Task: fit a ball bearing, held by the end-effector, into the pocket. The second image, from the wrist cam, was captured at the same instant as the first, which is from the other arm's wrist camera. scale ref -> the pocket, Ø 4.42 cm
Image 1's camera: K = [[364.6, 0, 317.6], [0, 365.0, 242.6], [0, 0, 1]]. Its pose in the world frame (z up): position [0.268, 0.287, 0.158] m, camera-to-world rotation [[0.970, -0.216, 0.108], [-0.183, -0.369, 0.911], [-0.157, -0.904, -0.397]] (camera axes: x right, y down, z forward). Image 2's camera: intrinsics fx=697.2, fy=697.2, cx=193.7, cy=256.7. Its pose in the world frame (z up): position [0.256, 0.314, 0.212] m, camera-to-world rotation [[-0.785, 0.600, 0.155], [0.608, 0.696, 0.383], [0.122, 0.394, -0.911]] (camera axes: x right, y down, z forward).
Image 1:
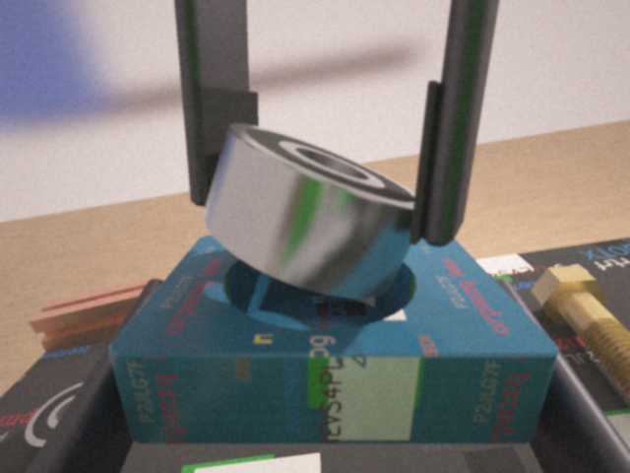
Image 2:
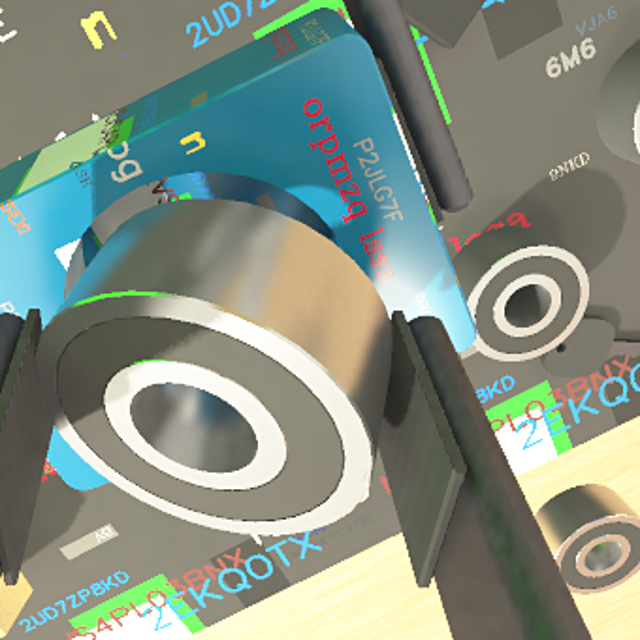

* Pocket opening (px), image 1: (319, 274)
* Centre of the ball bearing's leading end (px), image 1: (301, 240)
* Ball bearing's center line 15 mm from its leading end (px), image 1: (326, 178)
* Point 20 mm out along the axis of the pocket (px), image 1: (320, 190)
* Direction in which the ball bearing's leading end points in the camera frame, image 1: [-0.37, 0.87, 0.34]
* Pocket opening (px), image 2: (208, 306)
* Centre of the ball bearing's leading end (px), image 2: (234, 328)
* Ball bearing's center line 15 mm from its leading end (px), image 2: (201, 408)
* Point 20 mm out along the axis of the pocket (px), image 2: (209, 391)
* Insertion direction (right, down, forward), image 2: [0.01, -0.49, 0.87]
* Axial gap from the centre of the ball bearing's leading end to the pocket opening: 8.5 mm
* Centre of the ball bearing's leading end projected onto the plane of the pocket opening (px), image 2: (232, 296)
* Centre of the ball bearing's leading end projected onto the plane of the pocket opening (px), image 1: (302, 274)
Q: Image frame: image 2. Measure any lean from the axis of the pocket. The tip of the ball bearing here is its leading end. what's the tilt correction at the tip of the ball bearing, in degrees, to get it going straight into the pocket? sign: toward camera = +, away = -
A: -10°
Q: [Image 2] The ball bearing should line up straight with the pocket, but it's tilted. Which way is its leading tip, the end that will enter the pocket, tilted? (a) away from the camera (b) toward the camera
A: b
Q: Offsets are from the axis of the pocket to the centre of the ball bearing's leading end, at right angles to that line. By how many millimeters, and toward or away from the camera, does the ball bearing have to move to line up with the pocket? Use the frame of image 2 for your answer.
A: 1.6 mm away from the camera.
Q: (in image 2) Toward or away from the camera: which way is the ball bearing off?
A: Toward the camera
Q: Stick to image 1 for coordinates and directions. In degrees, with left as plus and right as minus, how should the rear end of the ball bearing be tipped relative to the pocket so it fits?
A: +21°
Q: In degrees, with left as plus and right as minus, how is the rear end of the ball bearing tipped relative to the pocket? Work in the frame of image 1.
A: -21°
